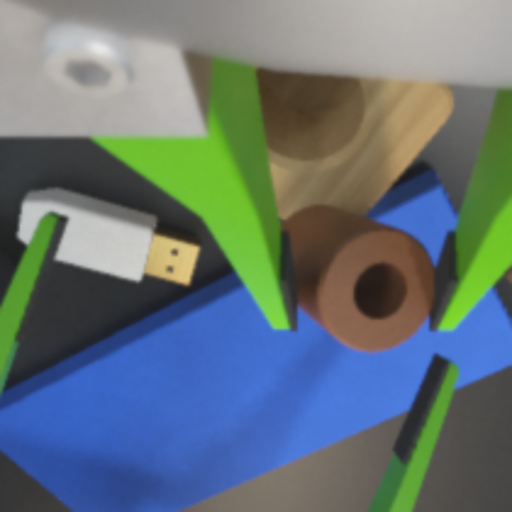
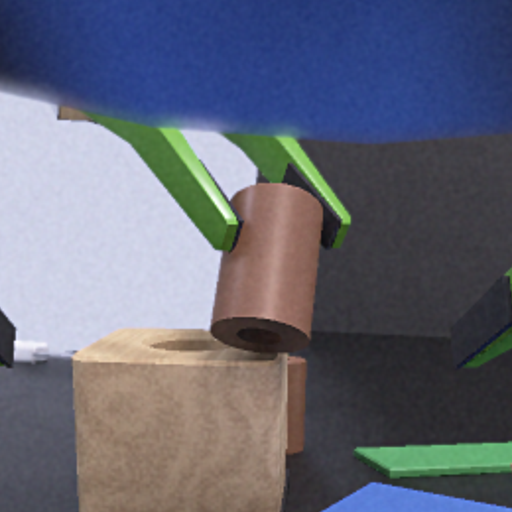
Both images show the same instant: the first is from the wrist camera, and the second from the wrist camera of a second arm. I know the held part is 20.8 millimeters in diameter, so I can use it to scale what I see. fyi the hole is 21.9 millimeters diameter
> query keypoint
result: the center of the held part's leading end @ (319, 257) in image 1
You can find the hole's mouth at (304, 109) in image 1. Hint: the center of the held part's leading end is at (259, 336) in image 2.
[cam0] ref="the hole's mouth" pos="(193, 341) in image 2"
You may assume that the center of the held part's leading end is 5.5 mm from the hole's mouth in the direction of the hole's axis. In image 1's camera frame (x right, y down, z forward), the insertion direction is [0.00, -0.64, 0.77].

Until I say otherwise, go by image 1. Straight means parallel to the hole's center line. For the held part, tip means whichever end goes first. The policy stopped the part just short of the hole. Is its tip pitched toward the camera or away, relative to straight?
Its tip is pitched away from the camera.

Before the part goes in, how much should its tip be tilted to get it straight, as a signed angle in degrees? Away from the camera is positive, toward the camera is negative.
-26°

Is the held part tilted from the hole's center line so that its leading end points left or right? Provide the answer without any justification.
left

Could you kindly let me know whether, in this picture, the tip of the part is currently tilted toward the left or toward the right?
The tip is tilted toward the left.

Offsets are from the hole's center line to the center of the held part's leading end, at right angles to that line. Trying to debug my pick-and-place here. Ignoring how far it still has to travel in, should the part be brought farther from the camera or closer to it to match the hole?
Closer

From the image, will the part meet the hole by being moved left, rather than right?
Yes

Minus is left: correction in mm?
-4.6 mm

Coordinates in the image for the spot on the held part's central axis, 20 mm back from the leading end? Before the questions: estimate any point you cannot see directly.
(356, 277)

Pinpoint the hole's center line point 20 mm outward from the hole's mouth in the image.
(299, 163)

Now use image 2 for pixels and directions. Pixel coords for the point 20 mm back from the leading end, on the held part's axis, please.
(270, 250)

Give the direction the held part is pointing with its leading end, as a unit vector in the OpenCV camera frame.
[-0.15, 0.94, -0.31]

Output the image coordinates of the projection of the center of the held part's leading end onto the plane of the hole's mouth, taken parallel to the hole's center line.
(258, 362)

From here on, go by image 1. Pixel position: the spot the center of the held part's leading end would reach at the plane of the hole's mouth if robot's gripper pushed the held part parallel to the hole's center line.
(320, 241)

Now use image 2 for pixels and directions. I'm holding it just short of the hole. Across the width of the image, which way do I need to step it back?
To the left.
